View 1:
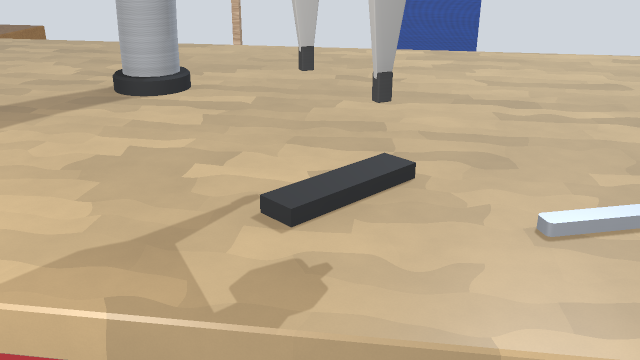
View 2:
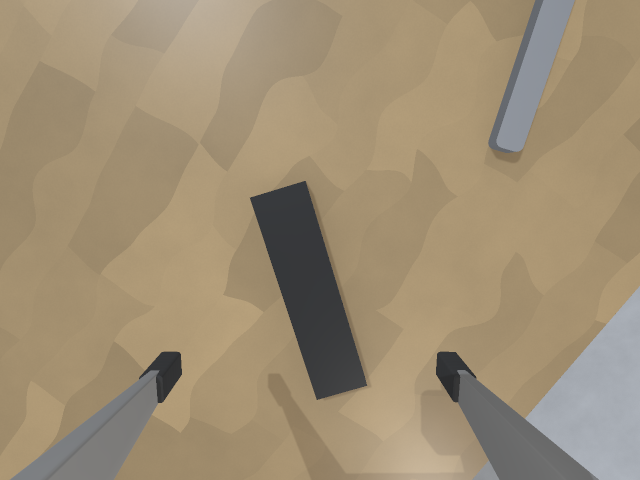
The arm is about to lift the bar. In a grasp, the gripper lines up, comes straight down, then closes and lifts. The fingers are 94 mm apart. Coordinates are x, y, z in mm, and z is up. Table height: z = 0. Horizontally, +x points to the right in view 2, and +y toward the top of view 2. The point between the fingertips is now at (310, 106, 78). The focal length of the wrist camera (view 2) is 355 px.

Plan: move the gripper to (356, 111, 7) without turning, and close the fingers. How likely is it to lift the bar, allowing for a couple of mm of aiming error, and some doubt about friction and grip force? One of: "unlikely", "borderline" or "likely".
unlikely
